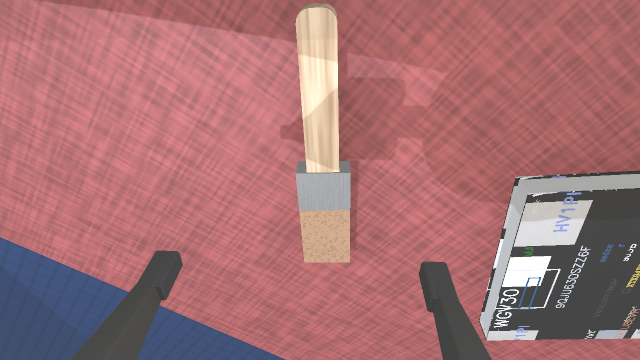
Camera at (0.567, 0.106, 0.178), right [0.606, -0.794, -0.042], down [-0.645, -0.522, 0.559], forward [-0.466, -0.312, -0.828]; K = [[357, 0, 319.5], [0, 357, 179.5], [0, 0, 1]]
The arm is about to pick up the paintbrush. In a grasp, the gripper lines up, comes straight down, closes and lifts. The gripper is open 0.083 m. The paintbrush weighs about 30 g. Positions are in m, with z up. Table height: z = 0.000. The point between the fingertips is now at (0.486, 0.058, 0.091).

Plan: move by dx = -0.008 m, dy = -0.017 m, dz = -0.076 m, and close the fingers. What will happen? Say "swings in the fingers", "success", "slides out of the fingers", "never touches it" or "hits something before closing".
never touches it
